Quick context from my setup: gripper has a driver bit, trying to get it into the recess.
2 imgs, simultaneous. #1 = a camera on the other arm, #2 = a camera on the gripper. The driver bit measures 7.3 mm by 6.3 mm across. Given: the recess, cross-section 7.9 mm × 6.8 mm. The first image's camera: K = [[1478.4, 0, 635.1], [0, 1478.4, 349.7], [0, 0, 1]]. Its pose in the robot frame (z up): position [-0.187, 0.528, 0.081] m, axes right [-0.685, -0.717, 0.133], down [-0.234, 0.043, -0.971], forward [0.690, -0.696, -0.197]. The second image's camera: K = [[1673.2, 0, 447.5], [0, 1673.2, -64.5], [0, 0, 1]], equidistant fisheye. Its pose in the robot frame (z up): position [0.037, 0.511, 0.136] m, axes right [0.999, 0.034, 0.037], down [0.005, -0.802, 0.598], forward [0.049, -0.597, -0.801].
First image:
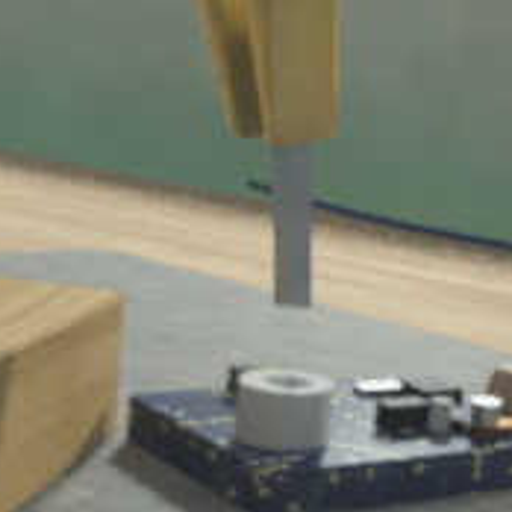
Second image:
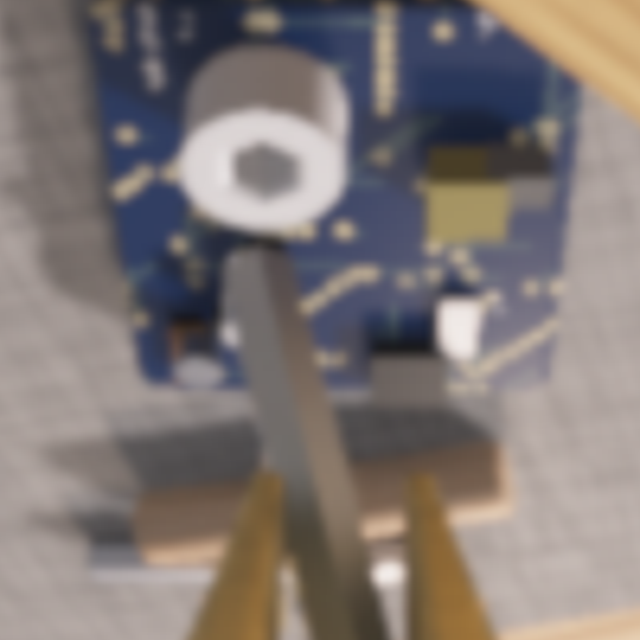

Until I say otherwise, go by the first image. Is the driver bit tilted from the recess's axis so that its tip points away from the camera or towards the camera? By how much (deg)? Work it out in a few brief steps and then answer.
If it were straight, the driver bit would be seen about 79° from end-on
It's seen about 90° from end-on
Its back end leans 90 - 79 = 11° away from the camera, so its tip points towards the camera
Answer: 11 degrees towards

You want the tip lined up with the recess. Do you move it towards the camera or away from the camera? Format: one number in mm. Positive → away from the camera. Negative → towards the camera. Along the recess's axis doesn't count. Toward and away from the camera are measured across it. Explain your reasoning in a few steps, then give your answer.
The first image: tip at [293, 307], recess at [287, 381]
The second image: tip at [257, 269], recess at [262, 172]
Let g be the gap along the axis, d the offset away from the first image's camera, and s the offset to the right in the first image
s ≈ -0.1 mm
In the first image it looks 12.6 mm out along the axis: 0.97 g + 0.24 d = 12.6
In the second image it looks 0.1 mm across the axis (right is positive): 0.89 d - 0.45 s = 0.1
Solving: g = 13.0 mm, d = 0.1 mm
Answer: -0.1

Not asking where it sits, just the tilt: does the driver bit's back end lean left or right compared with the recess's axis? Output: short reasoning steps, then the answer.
Tip at [293, 307]
20 mm back along its center line: [291, 188]
If it were straight, that would be at [303, 190]
The difference has a component of 12.1 px left
At about 6.13 px/mm, that's 12.1 / 6.13 = 2.0 mm
Its back end leans asin(2.0 / 20) = 6° that way, so its tip points right
Answer: Left
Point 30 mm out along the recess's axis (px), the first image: [302, 207]
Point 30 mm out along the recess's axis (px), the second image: [247, 415]
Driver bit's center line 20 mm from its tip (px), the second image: [298, 441]
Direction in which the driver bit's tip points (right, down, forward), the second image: [-0.25, -0.60, 0.76]
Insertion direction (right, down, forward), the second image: [-0.04, -0.60, 0.80]
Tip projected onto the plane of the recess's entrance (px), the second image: [263, 172]
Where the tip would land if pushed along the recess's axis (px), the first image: [286, 381]
